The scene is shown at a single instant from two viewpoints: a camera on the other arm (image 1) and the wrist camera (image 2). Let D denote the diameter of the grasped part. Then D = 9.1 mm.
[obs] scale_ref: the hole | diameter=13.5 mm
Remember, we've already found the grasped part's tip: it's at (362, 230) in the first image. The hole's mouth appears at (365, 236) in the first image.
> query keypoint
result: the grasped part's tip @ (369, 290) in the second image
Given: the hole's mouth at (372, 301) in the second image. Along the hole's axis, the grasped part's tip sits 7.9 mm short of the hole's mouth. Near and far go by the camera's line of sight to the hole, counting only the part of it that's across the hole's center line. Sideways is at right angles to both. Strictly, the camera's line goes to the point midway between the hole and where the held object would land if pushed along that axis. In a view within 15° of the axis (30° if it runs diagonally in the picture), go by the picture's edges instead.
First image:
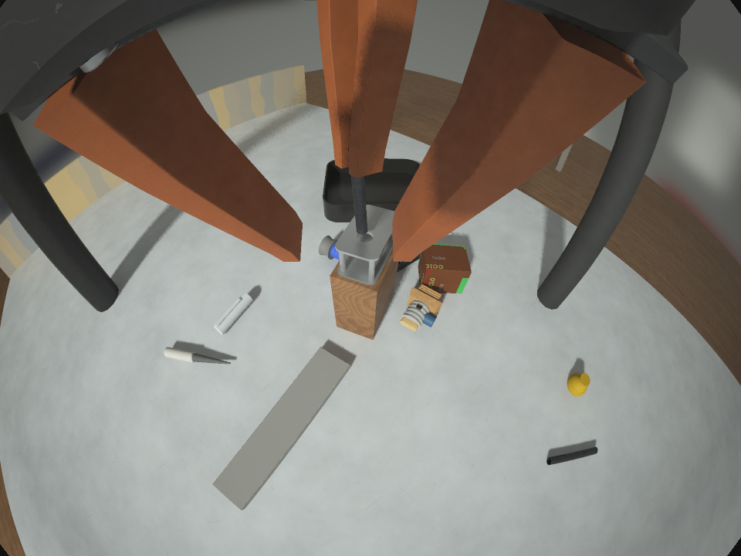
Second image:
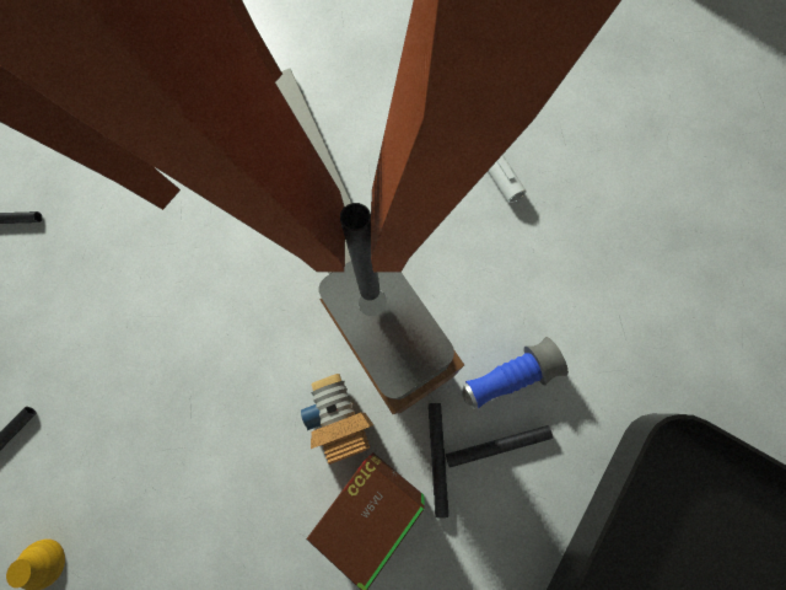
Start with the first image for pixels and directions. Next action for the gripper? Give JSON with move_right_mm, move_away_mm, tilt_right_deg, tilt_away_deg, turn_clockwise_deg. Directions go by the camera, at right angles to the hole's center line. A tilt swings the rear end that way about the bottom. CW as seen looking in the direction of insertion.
{"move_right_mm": 2.5, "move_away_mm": 2.0, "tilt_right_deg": 4, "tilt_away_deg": -2, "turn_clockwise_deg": 0}

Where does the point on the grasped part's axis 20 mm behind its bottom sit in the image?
(360, 210)

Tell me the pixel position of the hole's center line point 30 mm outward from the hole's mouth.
(365, 207)

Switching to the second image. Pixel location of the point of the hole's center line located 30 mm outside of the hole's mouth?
(363, 284)

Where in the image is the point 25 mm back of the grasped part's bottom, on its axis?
(366, 271)

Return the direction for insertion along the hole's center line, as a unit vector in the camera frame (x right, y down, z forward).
[0.07, 0.25, 0.97]

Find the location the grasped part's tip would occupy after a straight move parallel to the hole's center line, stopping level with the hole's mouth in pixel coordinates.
(371, 295)

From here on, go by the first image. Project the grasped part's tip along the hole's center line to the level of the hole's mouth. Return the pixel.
(362, 238)

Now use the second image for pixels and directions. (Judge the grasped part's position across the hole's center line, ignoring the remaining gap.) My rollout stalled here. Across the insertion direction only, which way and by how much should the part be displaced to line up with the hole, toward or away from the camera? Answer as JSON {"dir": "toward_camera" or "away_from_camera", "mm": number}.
{"dir": "toward_camera", "mm": 2.9}

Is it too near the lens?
No
